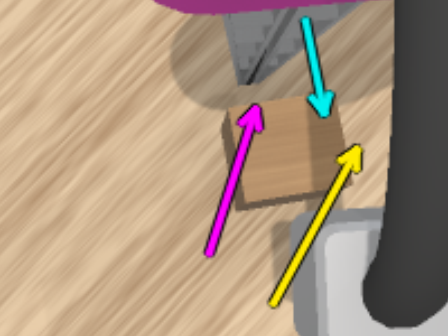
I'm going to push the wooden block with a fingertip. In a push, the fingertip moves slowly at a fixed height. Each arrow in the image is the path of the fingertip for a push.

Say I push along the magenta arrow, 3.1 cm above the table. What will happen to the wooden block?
It slides, and turns clockwise by about 20° (seen from above).
